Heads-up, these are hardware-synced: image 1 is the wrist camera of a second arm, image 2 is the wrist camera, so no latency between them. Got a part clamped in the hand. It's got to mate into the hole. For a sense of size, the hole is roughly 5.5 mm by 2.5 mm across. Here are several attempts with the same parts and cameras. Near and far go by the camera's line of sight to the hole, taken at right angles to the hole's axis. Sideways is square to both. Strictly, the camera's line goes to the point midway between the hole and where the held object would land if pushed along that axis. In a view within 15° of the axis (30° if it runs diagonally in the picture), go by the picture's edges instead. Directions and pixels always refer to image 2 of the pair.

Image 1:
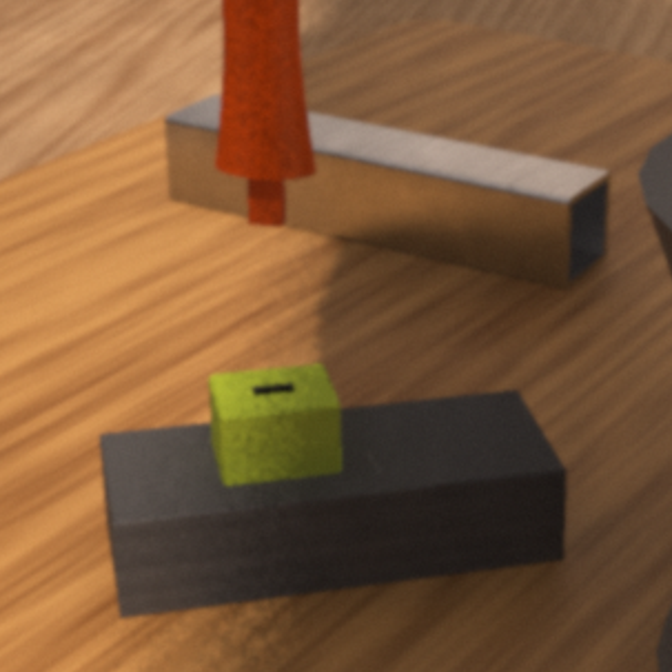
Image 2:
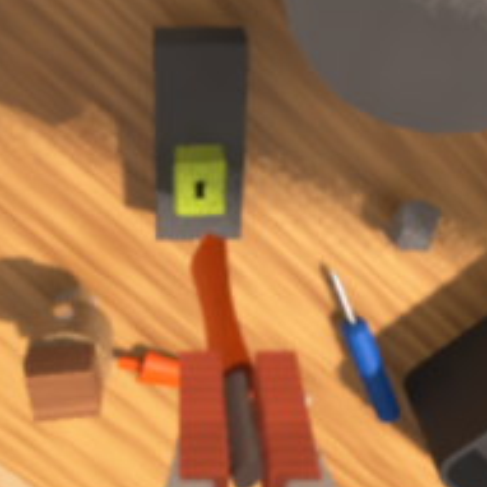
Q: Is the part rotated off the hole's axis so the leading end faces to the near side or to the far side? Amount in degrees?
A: 0 degrees
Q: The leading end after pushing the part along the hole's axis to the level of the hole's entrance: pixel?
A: x=199, y=189

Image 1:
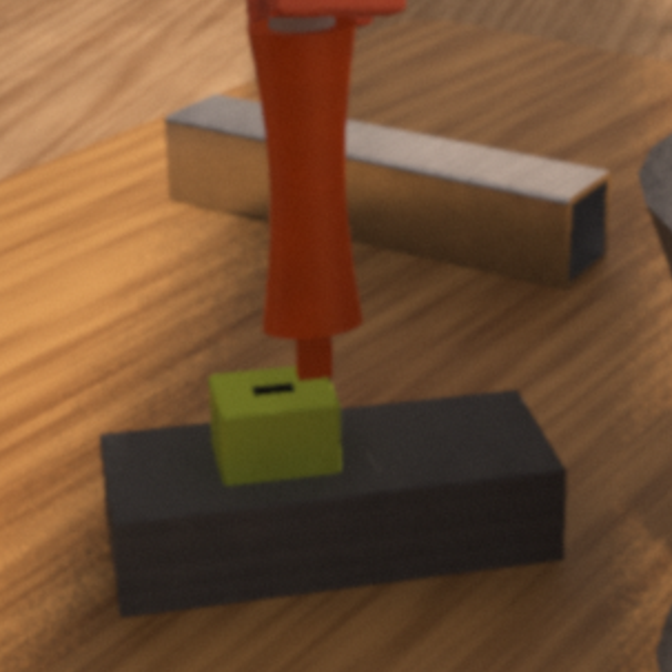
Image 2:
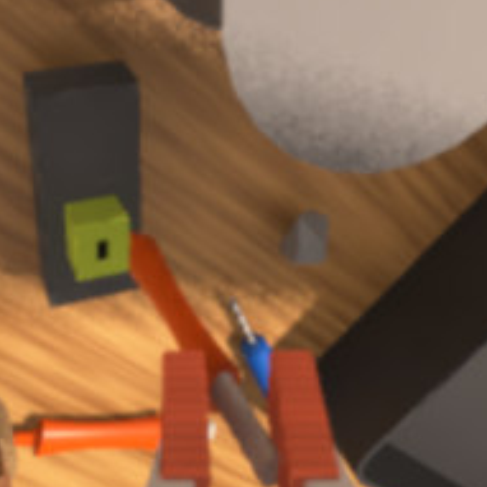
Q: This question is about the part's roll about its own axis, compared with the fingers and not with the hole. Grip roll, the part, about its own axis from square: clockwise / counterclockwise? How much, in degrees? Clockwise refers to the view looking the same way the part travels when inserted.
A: 1 degree clockwise
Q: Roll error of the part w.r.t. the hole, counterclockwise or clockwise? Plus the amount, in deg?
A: 0 degrees
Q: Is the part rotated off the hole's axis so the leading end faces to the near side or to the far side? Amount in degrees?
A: 2 degrees to the near side
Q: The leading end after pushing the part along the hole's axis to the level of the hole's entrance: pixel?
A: x=127, y=229

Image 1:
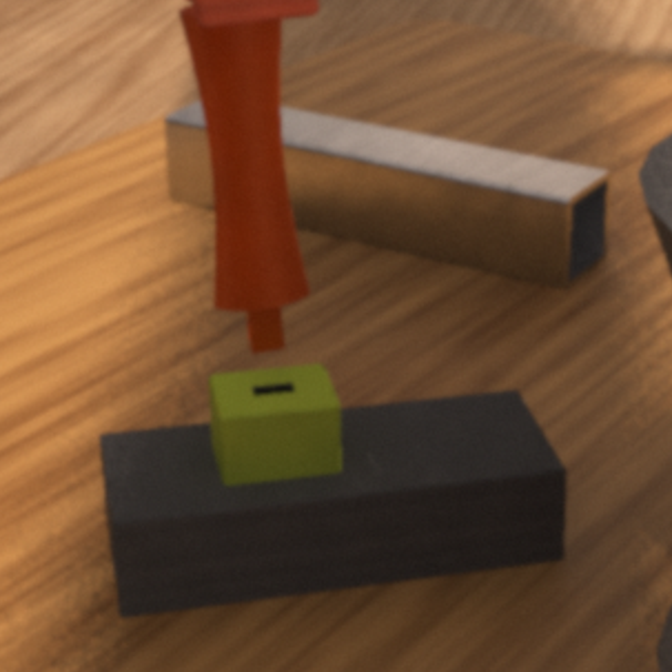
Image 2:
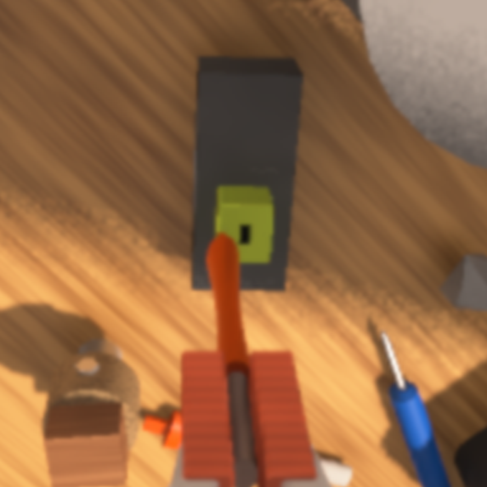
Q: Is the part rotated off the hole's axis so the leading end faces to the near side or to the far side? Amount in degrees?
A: 3 degrees to the near side
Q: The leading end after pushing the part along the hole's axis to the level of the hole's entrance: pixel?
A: x=220, y=233

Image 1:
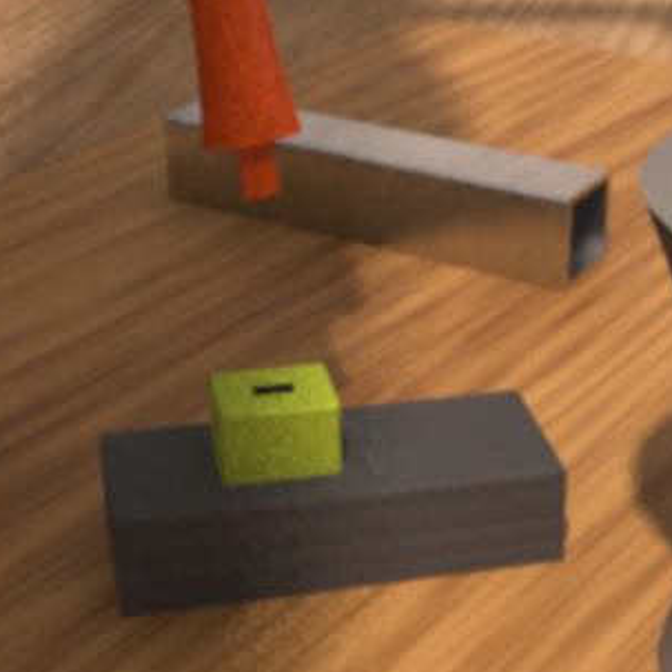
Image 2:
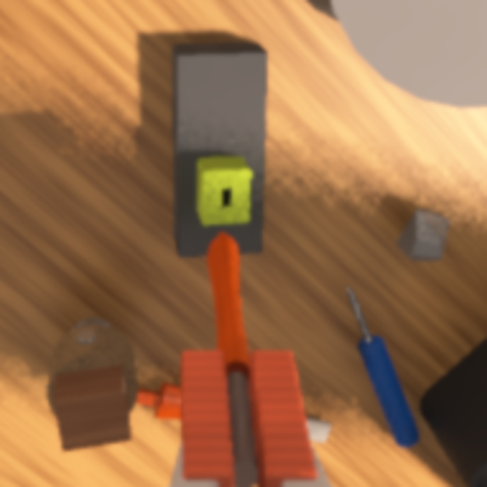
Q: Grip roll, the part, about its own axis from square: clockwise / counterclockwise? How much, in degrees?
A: 0 degrees
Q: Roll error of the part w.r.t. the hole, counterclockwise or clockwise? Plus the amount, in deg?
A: 0 degrees
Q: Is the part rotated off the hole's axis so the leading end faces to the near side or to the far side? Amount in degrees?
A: 5 degrees to the near side
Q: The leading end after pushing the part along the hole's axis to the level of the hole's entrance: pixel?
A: x=206, y=197
